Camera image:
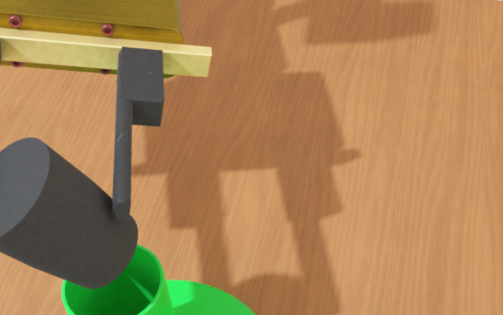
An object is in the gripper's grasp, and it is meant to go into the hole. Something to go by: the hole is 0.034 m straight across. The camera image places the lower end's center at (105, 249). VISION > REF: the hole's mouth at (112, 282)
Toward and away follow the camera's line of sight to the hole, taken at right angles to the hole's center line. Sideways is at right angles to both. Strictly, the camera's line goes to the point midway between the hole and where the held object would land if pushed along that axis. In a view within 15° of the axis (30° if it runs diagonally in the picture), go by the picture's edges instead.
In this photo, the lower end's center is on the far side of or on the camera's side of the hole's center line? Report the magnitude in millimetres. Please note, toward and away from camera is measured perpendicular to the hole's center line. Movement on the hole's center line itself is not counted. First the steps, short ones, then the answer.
Lower end at (105, 249), hole at (112, 282)
Gap along the axis ≈ 16.8 mm
Pushed straight in, it lands at (114, 278)
Its miss has a component of 3.5 px away from the camera
Scale that way ≈ 2.26 px/mm
Offset = 3.5 / 2.26 = 1.5 mm
So: Far side, 1.5 mm
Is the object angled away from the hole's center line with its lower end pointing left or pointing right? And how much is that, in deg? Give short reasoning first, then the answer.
Lower end at (105, 249)
30 mm back along its center line: (41, 209)
If it were straight, that would be at (85, 190)
The difference has a component of 48.2 px left
At about 3.31 px/mm, that's 48.2 / 3.31 = 14.6 mm
Its top leans asin(14.6 / 30) = 29° that way, so its lower end points right
So: Right, 29 deg
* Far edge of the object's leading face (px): (96, 221)
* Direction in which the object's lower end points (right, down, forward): [0.53, 0.49, 0.69]
